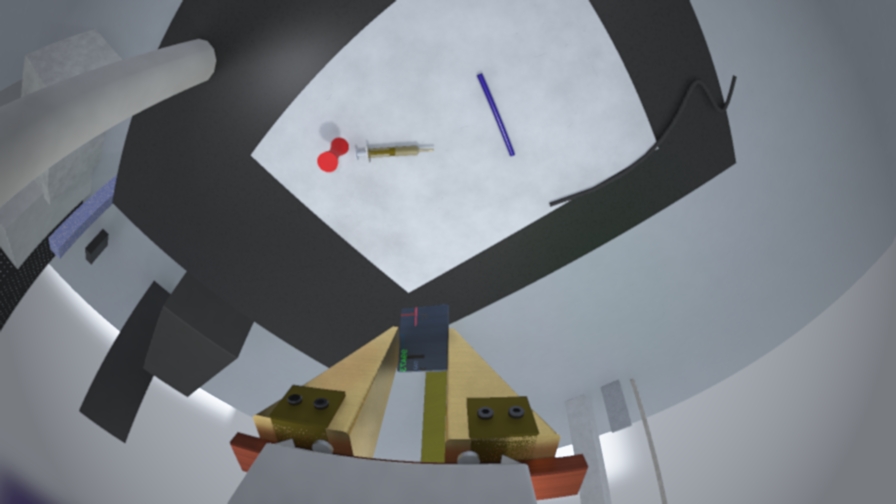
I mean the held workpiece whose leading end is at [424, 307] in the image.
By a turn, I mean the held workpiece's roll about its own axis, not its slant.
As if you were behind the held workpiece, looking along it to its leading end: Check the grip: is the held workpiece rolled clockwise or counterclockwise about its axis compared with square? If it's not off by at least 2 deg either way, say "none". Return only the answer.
Counterclockwise
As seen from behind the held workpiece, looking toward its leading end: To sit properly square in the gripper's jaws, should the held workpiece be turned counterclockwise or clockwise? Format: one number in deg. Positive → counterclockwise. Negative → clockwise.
-17
